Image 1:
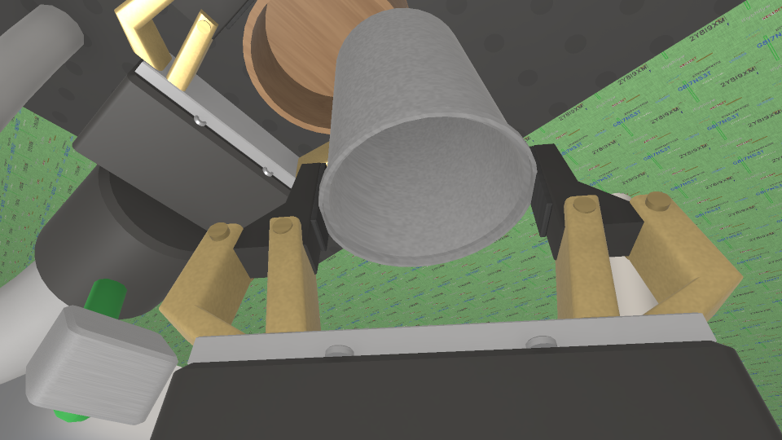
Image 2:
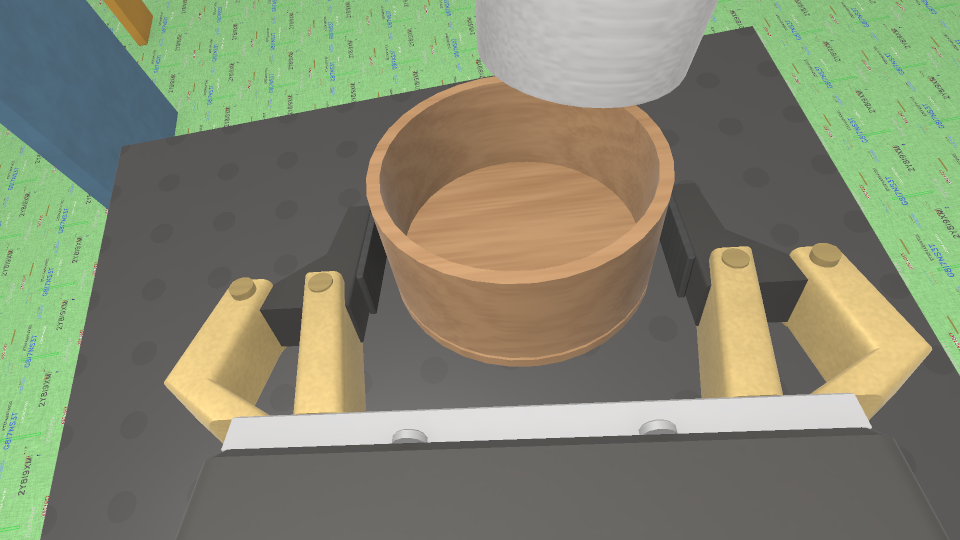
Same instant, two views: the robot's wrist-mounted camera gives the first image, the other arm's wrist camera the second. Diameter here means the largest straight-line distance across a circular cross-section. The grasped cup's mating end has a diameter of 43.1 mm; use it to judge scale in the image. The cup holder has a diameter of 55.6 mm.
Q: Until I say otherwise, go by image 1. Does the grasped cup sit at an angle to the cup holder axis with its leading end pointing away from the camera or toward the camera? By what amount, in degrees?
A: toward, 3°
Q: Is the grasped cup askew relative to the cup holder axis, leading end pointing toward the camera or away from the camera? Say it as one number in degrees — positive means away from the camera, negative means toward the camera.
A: -3
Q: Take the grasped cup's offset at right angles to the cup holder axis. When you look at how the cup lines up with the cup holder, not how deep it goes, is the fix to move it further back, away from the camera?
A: Yes
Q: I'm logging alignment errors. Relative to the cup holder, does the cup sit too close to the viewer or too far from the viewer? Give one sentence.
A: It sits too close to the viewer.
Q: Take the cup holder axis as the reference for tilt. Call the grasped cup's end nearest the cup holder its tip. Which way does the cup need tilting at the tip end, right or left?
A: Right
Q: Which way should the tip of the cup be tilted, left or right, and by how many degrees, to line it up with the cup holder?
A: Right, 7 degrees
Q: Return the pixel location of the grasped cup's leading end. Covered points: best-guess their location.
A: (399, 72)
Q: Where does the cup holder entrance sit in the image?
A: (329, 63)
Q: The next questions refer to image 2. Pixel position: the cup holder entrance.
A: (516, 161)
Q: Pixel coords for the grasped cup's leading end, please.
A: (581, 48)
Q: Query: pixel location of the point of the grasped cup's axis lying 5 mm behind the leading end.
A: (585, 24)
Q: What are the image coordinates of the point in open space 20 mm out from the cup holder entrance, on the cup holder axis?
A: (511, 72)
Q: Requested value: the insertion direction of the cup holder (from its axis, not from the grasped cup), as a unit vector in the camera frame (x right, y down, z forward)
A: [0.09, 0.61, 0.79]
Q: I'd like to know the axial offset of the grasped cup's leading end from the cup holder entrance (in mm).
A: 11 mm
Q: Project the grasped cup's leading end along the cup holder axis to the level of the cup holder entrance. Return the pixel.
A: (578, 93)
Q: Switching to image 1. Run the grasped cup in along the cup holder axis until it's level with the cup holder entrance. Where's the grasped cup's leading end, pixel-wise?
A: (399, 57)
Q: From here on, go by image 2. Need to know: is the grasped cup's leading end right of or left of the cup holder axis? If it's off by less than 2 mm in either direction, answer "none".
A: right
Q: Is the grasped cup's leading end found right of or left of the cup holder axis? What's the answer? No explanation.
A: right
